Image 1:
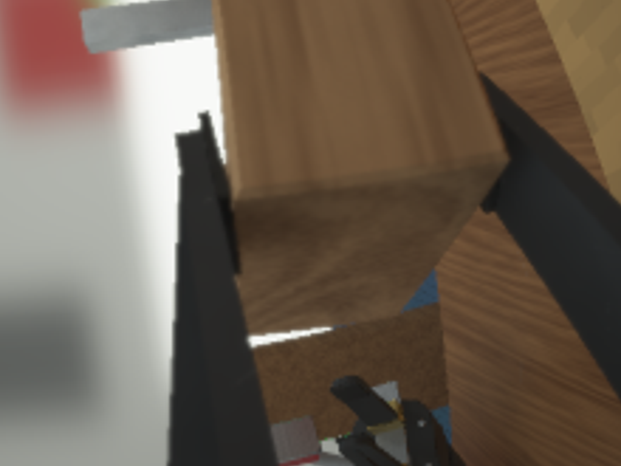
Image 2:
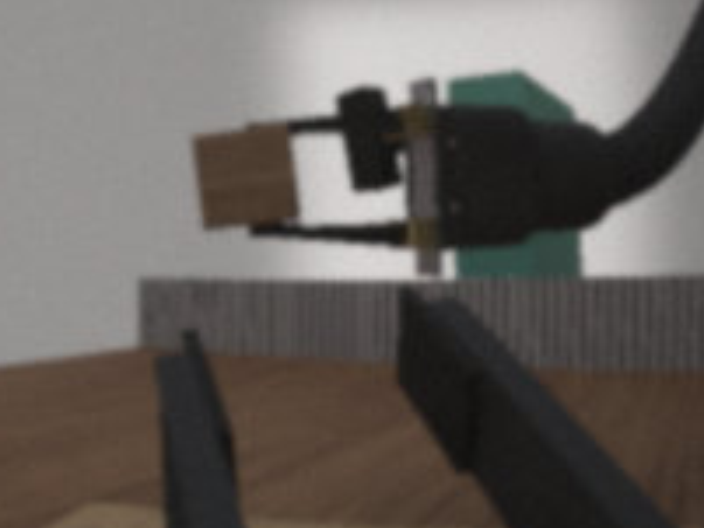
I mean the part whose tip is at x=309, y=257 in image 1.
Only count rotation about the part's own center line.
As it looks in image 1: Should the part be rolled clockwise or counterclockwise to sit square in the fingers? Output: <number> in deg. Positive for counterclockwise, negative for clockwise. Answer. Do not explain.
+6

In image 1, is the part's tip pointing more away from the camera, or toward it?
away

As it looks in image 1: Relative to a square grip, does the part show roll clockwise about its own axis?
yes
